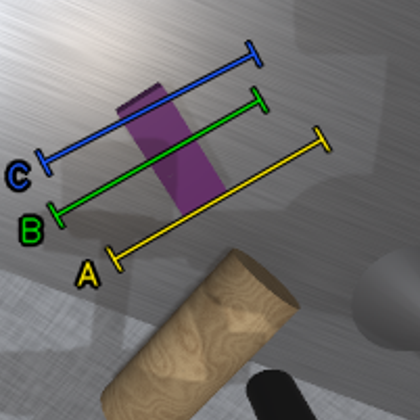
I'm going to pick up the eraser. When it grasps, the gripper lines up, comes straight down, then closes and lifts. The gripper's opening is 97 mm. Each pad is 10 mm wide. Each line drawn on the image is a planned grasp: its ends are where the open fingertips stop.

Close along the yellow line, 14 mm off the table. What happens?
The fingers miss it, and close on air.
